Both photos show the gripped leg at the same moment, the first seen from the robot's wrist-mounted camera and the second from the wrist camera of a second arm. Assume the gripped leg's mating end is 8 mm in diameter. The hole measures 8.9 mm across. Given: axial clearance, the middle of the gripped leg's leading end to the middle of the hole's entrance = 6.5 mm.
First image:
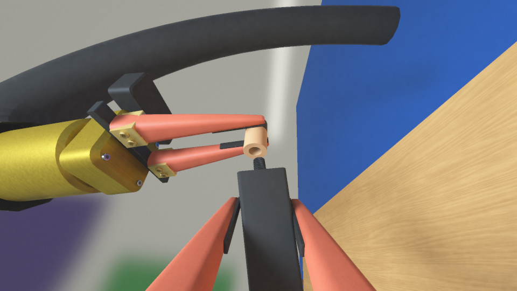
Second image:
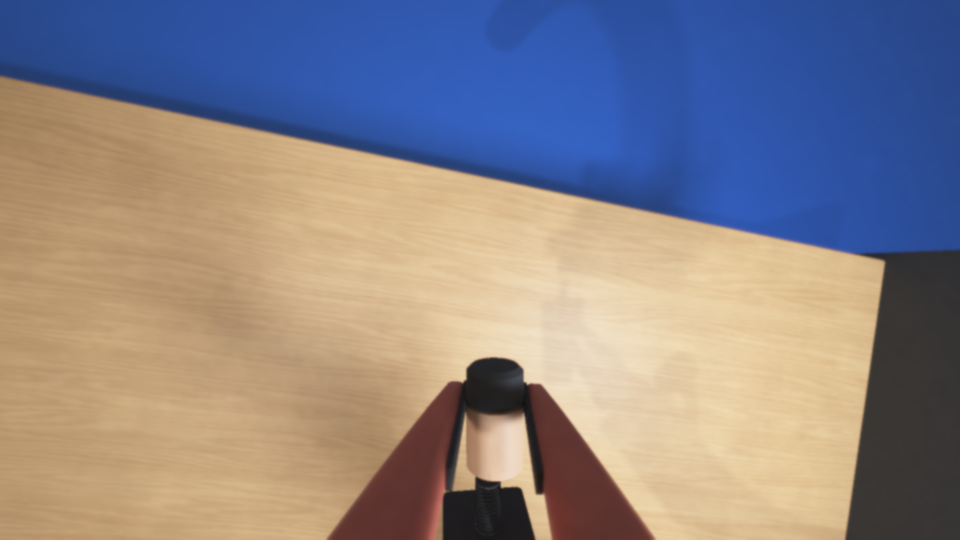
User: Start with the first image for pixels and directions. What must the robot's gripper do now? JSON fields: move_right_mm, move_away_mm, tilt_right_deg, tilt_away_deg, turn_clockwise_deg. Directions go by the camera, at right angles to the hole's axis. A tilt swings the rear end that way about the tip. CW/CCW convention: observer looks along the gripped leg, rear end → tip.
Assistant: {"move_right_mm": -2.9, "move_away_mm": -1.4, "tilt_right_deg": -8, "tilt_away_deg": 1, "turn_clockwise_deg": 0}
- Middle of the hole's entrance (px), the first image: (255, 151)
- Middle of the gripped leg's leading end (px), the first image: (258, 160)
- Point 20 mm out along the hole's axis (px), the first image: (253, 176)
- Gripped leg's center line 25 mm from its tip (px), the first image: (263, 194)
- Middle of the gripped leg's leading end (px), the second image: (488, 477)
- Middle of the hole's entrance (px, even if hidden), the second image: (494, 462)
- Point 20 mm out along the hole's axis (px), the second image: (494, 527)
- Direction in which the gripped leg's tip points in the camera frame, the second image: [0.01, -0.98, -0.19]
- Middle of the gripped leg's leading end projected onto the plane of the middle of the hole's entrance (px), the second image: (488, 456)
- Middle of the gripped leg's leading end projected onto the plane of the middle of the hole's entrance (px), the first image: (259, 152)
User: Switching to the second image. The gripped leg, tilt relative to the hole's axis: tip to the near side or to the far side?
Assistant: Near side
